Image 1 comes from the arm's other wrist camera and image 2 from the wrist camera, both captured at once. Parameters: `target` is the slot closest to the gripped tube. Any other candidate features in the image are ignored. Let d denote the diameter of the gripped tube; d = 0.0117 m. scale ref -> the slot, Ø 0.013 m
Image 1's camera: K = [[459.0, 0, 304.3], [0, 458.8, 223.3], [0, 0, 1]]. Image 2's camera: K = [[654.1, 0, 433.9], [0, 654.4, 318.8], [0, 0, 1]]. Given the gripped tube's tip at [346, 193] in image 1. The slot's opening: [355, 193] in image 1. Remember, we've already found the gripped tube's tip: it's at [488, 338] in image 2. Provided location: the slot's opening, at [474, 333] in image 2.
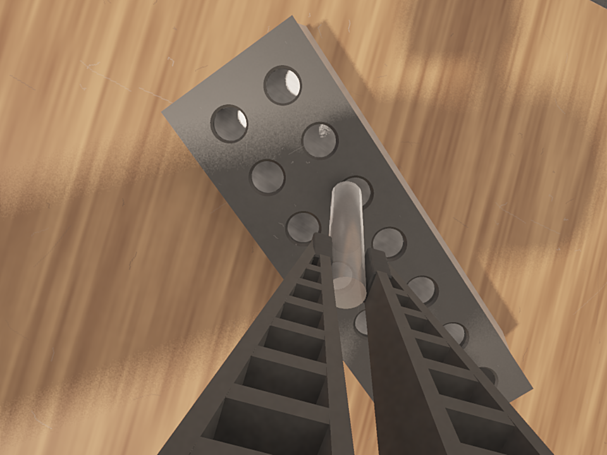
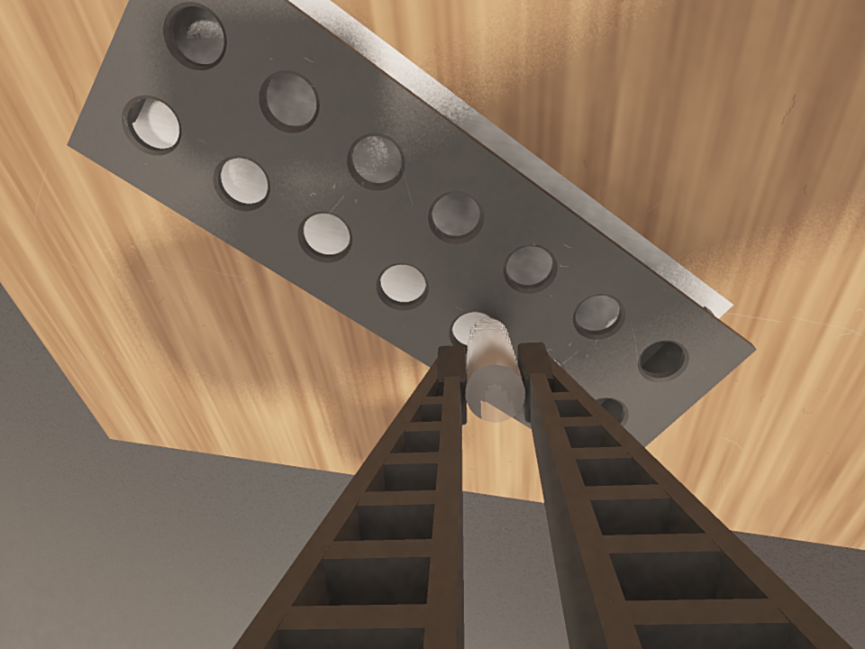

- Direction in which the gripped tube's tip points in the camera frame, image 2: [0.06, -0.15, 0.99]
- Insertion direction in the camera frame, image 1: [-0.01, -0.21, 0.98]
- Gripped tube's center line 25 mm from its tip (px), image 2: [490, 356]
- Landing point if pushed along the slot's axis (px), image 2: [487, 331]
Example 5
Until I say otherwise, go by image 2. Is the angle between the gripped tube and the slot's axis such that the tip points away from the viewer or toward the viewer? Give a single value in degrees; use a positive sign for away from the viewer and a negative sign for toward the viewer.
20.3
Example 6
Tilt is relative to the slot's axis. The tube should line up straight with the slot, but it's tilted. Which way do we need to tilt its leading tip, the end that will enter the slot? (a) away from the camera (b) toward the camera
b
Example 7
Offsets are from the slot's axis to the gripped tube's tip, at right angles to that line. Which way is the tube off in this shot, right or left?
It's off to the right.
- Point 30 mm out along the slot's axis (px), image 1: [365, 206]
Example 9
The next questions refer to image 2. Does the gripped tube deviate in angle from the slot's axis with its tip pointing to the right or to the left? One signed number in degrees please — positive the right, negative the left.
0.1
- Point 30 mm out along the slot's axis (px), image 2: [477, 393]
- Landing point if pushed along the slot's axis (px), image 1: [345, 192]
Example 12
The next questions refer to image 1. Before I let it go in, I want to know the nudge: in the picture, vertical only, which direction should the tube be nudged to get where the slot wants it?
Down
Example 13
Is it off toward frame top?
Yes
